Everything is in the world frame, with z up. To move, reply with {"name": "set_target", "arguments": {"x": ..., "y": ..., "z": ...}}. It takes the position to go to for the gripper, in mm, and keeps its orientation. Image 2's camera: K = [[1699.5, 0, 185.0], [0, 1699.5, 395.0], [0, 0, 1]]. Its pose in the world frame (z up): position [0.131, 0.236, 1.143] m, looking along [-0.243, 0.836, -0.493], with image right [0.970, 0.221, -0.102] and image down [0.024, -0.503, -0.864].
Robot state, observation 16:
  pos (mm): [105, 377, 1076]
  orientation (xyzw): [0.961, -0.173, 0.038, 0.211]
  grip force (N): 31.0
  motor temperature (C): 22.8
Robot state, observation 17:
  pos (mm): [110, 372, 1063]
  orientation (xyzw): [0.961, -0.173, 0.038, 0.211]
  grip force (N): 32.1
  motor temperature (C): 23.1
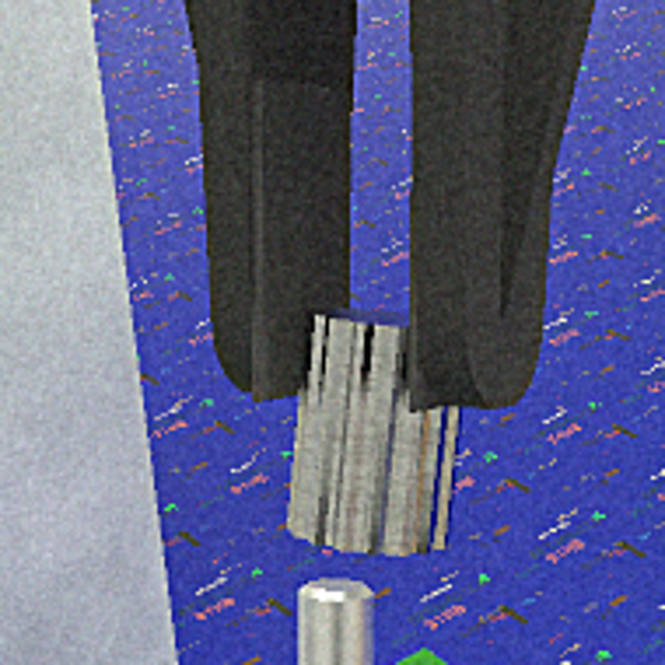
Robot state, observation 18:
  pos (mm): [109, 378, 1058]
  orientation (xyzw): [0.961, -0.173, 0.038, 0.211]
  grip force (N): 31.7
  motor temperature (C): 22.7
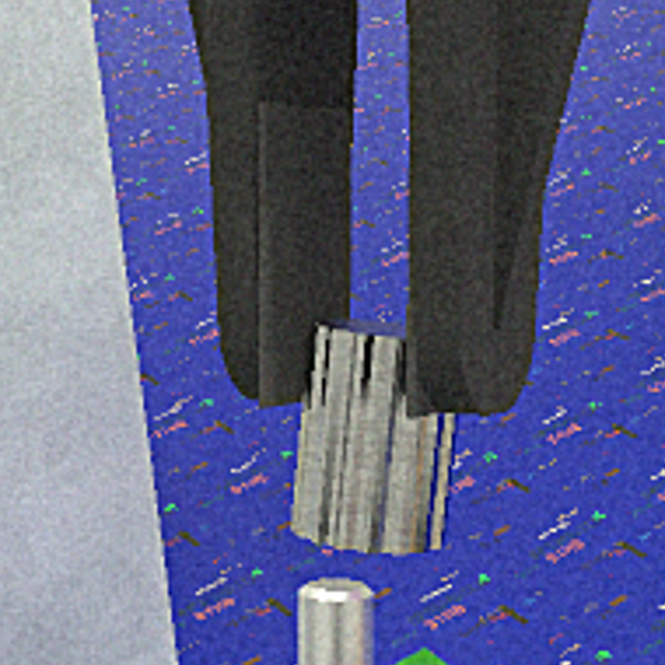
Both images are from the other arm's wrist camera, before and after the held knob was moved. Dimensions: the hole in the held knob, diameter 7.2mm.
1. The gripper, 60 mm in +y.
{"name": "set_target", "arguments": {"x": 109, "y": 438, "z": 1058}}
